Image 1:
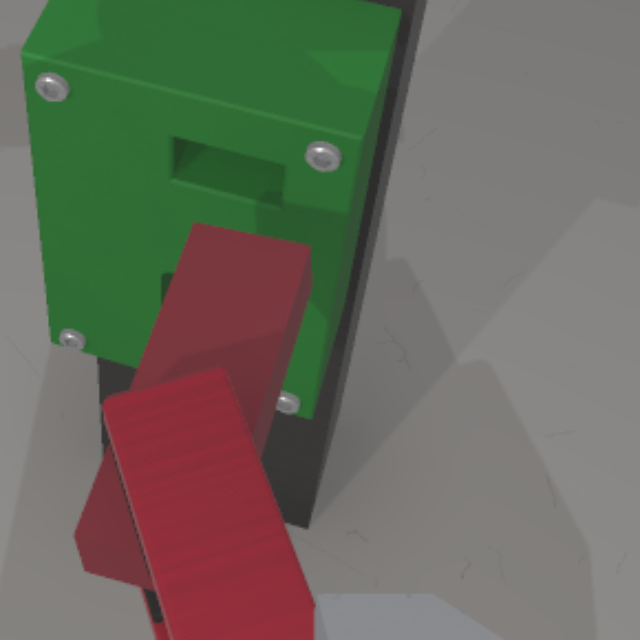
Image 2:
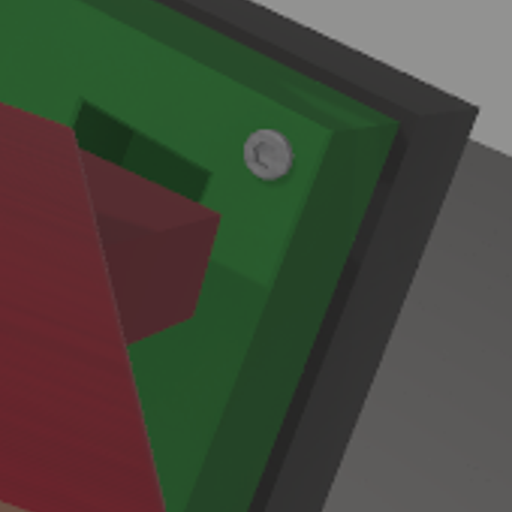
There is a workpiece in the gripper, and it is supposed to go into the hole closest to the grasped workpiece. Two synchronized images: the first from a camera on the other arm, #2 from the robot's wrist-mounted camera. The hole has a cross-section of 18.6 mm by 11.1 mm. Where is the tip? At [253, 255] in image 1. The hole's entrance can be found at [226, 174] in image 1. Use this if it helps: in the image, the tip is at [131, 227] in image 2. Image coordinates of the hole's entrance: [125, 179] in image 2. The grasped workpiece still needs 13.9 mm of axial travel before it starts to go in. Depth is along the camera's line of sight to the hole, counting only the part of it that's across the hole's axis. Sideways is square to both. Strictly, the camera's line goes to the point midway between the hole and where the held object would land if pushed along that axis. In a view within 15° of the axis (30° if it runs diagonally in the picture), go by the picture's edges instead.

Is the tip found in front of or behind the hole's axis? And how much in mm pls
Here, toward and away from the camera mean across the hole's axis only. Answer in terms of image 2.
6.6 mm in front
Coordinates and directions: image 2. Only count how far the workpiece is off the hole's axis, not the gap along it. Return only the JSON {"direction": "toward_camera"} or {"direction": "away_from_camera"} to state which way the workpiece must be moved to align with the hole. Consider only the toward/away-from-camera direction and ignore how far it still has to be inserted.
{"direction": "away_from_camera"}
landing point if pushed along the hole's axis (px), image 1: [276, 187]
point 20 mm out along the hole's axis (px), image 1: [189, 272]
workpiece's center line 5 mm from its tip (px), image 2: [110, 233]
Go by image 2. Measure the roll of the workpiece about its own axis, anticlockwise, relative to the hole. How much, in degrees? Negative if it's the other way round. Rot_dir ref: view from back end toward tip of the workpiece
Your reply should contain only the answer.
6
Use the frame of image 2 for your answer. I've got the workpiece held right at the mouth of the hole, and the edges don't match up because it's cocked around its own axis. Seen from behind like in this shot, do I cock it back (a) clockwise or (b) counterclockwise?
a
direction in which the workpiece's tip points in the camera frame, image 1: [0.30, -0.70, 0.64]
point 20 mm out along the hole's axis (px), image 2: [42, 193]
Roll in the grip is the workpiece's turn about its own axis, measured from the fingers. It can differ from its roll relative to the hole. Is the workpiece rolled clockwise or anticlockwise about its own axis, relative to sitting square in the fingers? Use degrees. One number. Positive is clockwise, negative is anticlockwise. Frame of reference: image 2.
-4
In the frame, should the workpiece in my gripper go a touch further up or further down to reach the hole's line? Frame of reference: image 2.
up
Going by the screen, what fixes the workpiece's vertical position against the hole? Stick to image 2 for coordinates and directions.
Bring it higher
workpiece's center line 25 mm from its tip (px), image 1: [206, 393]
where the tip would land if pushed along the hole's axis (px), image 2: [184, 214]
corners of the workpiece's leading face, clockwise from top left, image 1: [193, 221], [311, 245], [312, 287], [199, 263]
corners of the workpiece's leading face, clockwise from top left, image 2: [74, 145], [221, 214], [193, 317], [47, 240]
